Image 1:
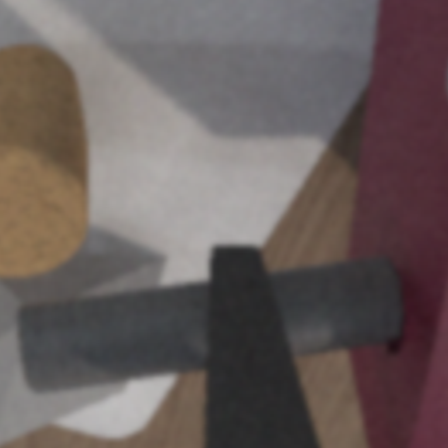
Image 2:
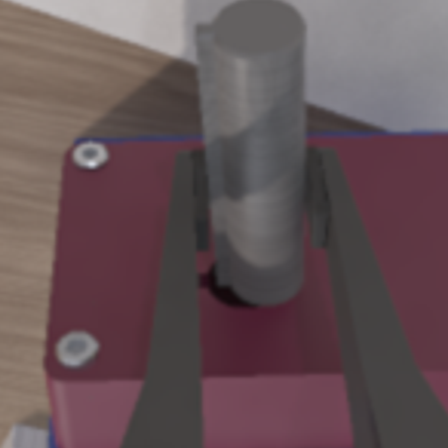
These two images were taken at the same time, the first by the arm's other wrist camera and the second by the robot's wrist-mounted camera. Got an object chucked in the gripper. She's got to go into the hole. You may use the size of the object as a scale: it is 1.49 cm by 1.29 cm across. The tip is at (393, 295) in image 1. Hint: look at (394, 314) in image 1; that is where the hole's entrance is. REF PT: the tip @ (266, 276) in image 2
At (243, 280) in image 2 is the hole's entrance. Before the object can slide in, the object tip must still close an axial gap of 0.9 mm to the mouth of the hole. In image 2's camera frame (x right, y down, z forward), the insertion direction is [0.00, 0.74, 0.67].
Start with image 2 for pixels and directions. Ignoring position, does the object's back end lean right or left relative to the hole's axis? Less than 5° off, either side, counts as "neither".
neither
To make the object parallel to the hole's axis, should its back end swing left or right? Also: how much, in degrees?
Right, 3.0°
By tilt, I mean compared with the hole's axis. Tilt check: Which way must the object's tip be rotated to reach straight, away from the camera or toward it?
The tip must be rotated 6.7° toward the camera.
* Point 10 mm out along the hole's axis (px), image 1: (332, 315)
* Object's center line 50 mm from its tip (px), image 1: (69, 341)
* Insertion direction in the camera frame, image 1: [1.00, -0.02, 0.04]
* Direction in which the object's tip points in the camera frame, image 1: [0.99, -0.14, 0.08]
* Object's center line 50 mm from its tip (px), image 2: (259, 64)
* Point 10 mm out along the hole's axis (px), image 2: (244, 239)
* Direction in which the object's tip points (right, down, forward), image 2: [0.06, 0.66, 0.75]
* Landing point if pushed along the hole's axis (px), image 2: (266, 280)
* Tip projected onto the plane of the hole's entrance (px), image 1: (398, 295)
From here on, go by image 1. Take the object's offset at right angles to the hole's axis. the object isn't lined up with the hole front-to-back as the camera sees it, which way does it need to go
back, away from the camera
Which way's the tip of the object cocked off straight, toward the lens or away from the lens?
Away
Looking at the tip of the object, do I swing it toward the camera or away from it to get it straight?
Toward
